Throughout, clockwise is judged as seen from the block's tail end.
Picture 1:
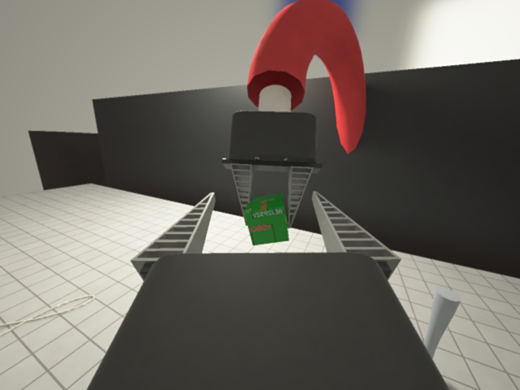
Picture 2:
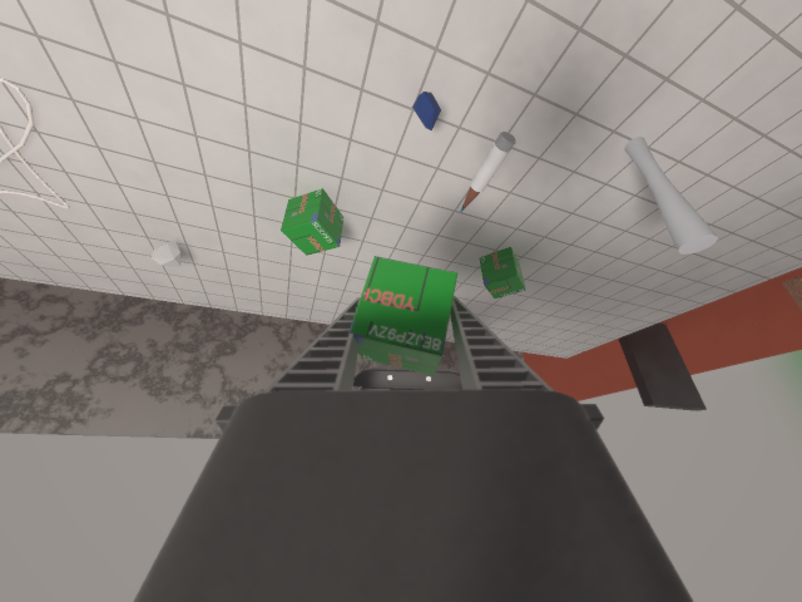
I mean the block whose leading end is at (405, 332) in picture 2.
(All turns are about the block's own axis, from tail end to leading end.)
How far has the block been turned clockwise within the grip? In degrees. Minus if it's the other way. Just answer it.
14
